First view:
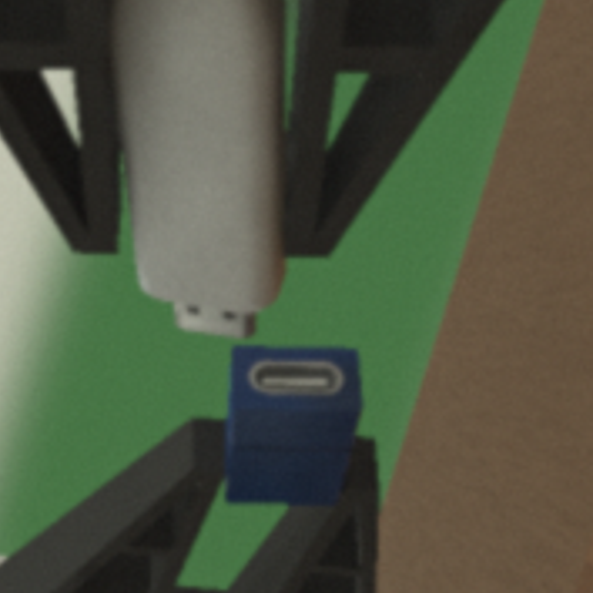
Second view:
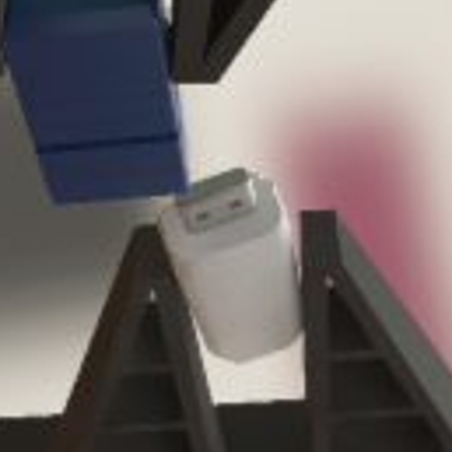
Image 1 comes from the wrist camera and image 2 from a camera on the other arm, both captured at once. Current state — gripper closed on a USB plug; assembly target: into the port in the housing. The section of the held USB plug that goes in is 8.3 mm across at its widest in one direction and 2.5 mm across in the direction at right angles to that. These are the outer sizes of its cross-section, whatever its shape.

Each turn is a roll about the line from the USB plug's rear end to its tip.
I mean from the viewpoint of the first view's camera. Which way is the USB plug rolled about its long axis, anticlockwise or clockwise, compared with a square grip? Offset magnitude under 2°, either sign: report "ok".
Clockwise

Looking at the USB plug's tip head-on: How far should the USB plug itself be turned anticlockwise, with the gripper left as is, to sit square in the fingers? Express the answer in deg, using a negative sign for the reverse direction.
-14

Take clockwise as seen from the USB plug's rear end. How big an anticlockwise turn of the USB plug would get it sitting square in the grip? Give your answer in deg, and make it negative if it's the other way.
14

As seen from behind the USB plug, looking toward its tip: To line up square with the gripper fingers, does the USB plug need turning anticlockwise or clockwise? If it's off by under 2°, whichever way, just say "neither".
Anticlockwise
